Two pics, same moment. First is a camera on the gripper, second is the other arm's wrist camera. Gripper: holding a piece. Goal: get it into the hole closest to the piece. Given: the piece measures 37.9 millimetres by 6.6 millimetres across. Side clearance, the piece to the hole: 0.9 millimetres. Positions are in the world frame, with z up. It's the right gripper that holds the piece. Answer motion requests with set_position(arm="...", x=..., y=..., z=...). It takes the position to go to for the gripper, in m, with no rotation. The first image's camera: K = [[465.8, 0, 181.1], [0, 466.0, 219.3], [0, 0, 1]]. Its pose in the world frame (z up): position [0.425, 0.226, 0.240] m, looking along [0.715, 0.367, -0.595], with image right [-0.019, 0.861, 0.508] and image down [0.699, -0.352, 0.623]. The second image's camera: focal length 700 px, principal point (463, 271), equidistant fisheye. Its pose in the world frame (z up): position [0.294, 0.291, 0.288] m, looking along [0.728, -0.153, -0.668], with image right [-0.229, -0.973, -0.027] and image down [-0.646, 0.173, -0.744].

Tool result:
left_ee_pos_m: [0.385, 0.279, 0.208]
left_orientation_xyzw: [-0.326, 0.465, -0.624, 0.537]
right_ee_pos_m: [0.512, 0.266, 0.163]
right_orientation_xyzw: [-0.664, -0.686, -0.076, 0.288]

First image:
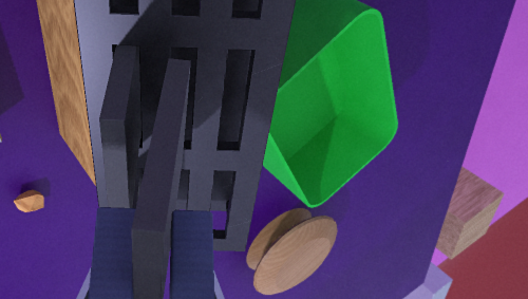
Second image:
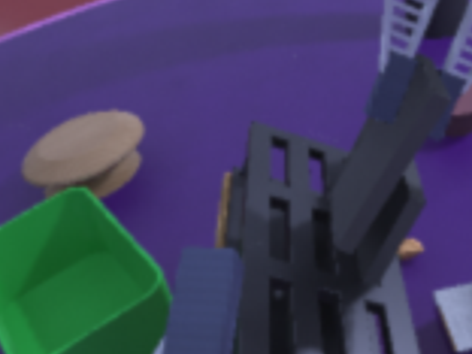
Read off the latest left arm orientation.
[-0.326, 0.465, -0.624, 0.537]

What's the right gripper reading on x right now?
0.512

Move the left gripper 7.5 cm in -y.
set_position(arm="left", x=0.385, y=0.204, z=0.208)
